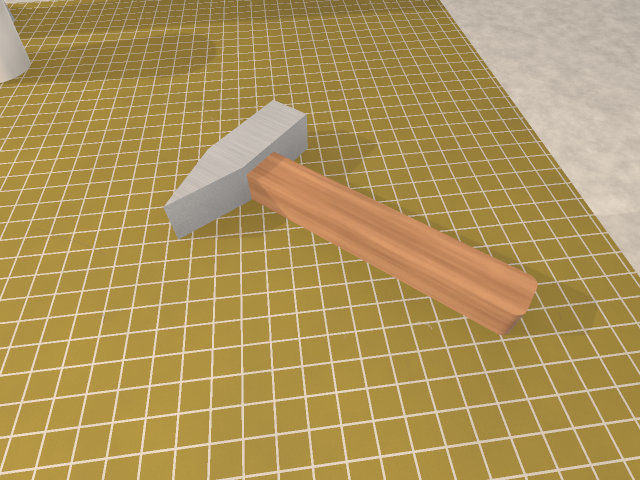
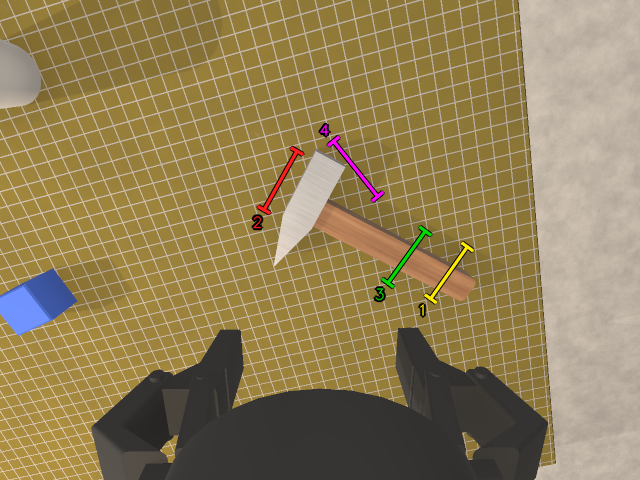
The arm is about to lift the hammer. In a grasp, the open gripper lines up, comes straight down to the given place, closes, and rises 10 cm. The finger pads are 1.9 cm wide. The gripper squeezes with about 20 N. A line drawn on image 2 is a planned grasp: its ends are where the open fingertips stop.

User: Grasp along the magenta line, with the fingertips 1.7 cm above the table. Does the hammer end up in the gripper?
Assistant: No.
